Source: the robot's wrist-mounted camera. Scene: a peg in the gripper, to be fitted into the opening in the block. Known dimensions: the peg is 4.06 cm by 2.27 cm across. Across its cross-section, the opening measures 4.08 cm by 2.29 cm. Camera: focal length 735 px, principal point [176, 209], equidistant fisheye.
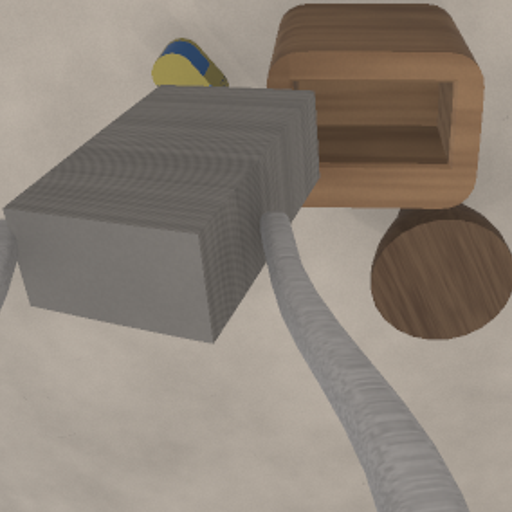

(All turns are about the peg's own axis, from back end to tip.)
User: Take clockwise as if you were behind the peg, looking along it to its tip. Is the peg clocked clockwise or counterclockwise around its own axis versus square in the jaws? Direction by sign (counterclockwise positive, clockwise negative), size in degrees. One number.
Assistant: 7
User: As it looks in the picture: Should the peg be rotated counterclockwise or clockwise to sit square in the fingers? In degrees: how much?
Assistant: 7° clockwise
